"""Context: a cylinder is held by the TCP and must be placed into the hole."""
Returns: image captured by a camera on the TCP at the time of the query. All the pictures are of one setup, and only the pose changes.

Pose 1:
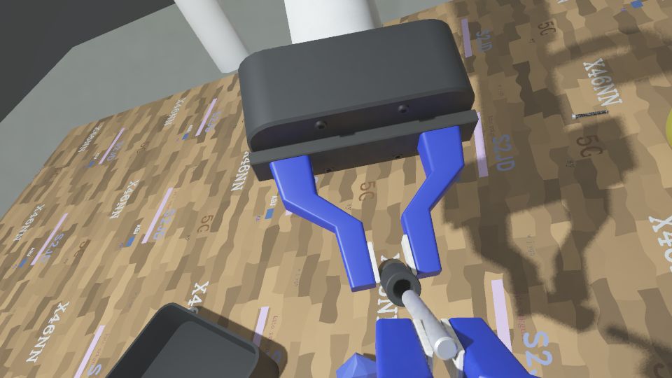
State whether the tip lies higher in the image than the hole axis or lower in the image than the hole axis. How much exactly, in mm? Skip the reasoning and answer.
0.0 mm
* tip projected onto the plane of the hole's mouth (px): (403, 289)

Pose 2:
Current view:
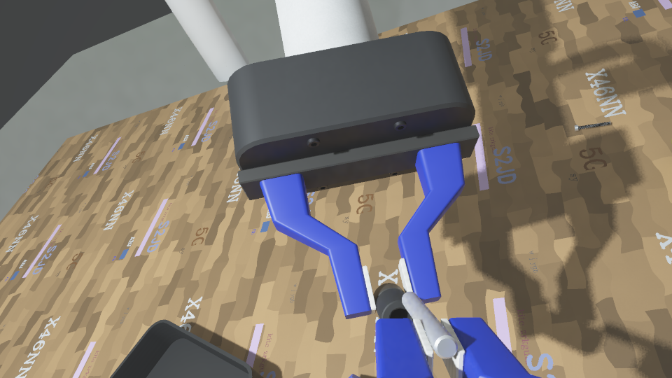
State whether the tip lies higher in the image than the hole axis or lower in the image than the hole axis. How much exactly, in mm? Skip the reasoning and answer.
higher, 6.8 mm
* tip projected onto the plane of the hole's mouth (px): (409, 298)

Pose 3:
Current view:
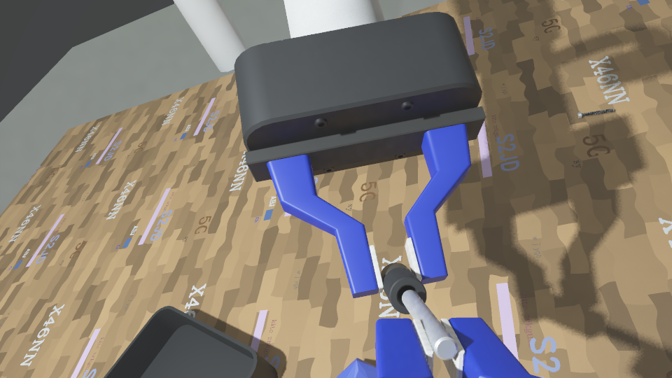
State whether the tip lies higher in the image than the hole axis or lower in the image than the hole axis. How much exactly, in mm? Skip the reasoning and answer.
higher, 0.1 mm
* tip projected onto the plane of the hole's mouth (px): (408, 295)

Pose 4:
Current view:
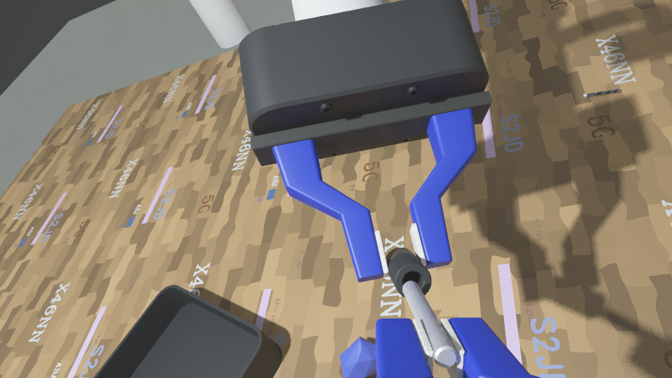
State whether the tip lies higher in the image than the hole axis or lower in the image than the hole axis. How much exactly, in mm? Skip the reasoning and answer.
lower, 0.7 mm
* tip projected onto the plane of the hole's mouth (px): (407, 283)
